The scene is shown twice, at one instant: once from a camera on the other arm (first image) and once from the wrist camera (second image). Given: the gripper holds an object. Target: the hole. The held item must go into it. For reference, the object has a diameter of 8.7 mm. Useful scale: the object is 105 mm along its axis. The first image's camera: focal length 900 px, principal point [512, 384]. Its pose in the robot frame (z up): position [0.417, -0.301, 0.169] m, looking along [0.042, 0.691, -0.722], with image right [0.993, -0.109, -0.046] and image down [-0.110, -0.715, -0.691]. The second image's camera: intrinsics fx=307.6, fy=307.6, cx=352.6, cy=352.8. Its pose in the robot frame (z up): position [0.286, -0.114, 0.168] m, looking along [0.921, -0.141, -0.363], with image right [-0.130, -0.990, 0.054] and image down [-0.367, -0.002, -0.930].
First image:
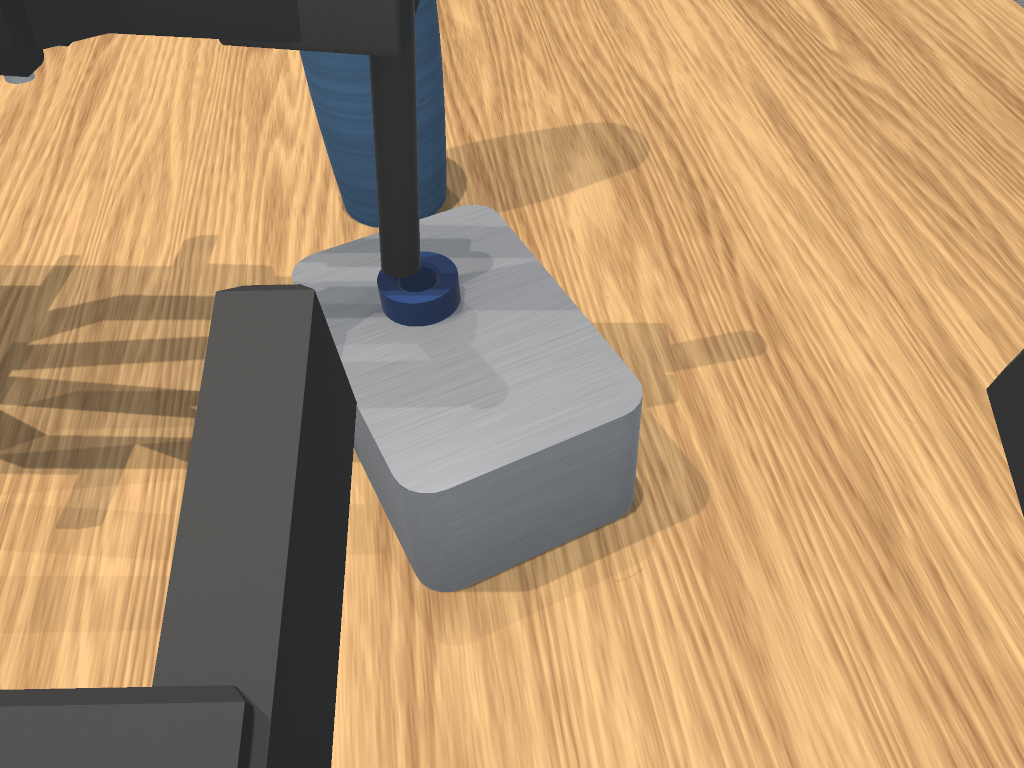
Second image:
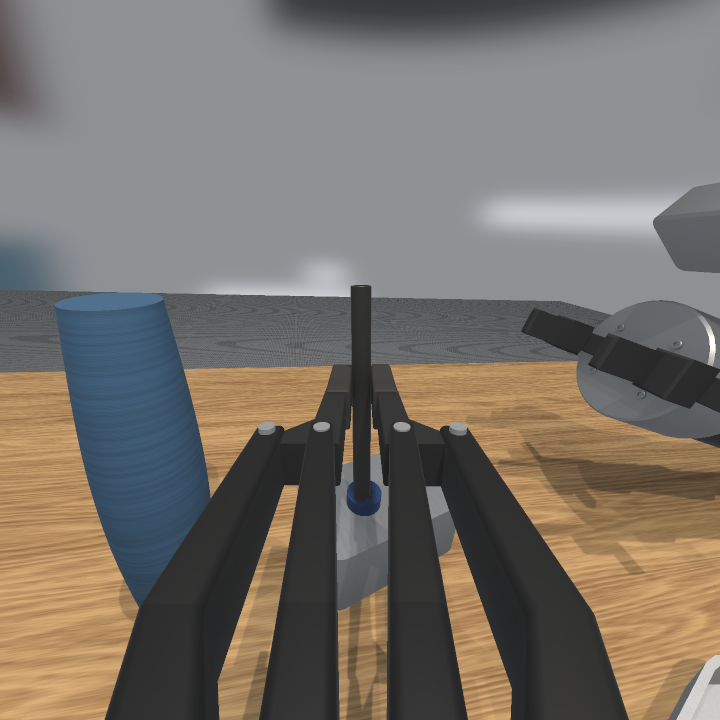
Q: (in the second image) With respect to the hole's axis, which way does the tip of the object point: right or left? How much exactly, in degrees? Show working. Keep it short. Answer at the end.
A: Tip at [361, 494]
50 mm back along its center line: [361, 405]
If it were straight, that would be at [369, 410]
The difference has a component of 8.1 px left
At about 2.18 px/mm, that's 8.1 / 2.18 = 3.7 mm
Its top leans asin(3.7 / 50) = 4° that way, so its tip points right
So: 4 deg right
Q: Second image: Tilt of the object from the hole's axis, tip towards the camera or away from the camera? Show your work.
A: Tip at [361, 494]
50 mm back along its center line: [361, 405]
If it were straight, that would be at [369, 410]
The difference has a component of 5.0 px away from the camera
At about 1.14 px/mm, that's 5.0 / 1.14 = 4.4 mm
Its top leans asin(4.4 / 50) = 5° that way, so its tip points towards the camera
So: towards
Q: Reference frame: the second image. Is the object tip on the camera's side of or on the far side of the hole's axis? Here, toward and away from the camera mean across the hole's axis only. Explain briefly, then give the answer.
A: The second image: tip at [361, 494], hole at [364, 491]
The first image: tip at [400, 266], hole at [417, 276]
Let g be the gap along the axis, d the offset away from the second image's camera, and s the offset to the right in the second image
s ≈ -1.1 mm
In the second image it looks -1.4 mm out along the axis: 0.7 g + 0.71 d = -1.4
In the first image it looks 2.8 mm out along the axis: 0.78 g - 0.18 d - 0.6 s = 2.8
Solving: g = 1.9 mm, d = -3.8 mm
So: camera's side
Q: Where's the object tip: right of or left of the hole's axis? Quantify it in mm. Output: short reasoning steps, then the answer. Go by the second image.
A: Tip at [361, 494], hole at [364, 491]
Gap along the axis ≈ 1.8 mm
Pushed straight in, it lands at [361, 497]
Its miss has a component of 2.1 px left
Scale that way ≈ 1.93 px/mm
Offset = 2.1 / 1.93 = 1.1 mm
So: 1.1 mm left
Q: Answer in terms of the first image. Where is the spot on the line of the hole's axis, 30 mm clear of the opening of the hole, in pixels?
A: [399, 159]
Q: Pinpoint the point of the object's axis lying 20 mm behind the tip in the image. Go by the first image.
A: [397, 187]
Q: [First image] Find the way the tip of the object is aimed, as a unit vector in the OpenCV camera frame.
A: [-0.05, 0.74, 0.68]
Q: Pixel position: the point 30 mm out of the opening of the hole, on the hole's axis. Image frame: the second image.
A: [368, 444]
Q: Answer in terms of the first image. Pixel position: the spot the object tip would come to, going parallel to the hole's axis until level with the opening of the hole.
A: [401, 272]
